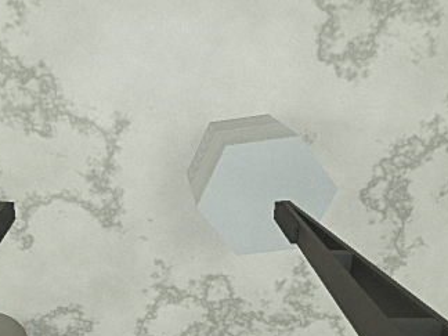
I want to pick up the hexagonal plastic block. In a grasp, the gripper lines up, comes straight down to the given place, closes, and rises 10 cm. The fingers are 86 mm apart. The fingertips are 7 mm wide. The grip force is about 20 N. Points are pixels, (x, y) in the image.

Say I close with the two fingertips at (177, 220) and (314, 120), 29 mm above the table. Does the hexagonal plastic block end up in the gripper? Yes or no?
Yes
